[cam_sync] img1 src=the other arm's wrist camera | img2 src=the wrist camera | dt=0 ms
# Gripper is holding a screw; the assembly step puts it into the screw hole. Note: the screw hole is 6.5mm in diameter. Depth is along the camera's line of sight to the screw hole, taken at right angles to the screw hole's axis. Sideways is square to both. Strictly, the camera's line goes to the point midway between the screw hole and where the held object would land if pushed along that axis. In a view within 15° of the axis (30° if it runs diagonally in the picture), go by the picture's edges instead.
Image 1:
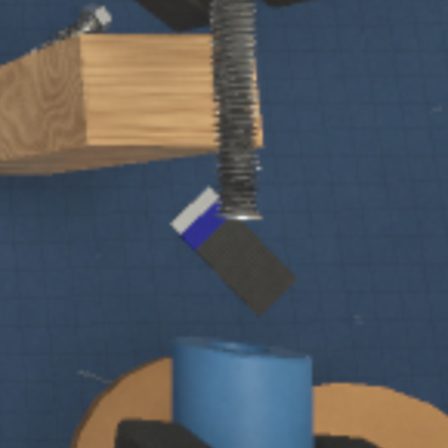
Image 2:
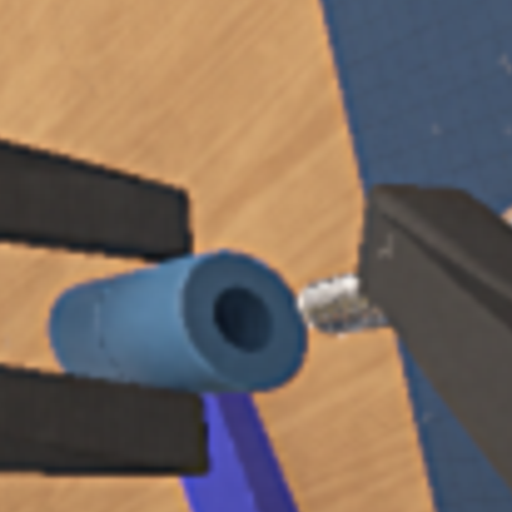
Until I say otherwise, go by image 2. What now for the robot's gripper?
It's lined up and straight, so push it straight in.
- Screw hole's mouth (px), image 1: (238, 347)
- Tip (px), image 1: (238, 218)
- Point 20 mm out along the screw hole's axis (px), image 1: (237, 190)
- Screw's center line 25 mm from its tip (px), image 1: (232, 27)
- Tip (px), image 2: (323, 308)
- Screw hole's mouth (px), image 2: (243, 319)
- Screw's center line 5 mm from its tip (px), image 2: (351, 303)
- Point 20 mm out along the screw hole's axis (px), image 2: (344, 305)
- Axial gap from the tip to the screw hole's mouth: 16.3 mm
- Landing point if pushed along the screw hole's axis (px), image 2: (243, 319)
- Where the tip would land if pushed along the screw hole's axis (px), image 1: (239, 347)
